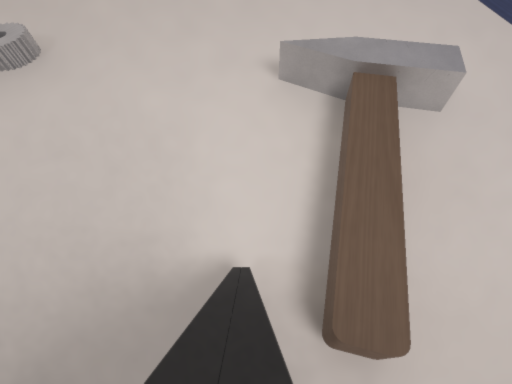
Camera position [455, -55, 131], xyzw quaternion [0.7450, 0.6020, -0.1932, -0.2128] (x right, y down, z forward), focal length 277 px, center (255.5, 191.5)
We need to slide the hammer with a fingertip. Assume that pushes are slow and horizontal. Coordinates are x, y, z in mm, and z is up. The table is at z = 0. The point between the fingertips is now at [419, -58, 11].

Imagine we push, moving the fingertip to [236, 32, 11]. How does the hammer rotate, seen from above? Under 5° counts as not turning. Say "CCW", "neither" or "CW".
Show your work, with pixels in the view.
The push goes from [242, 277] to [311, 35].
In the view, it goes mostly up.
The center of mass is at [376, 79]. Projected to the push's height, it's at [375, 83].
The push's line passes left of the center of mass.
Pushing up, left of the center of mass, turns it clockwise.
Answer: CW

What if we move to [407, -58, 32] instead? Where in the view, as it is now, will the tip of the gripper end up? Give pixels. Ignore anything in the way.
[232, 232]
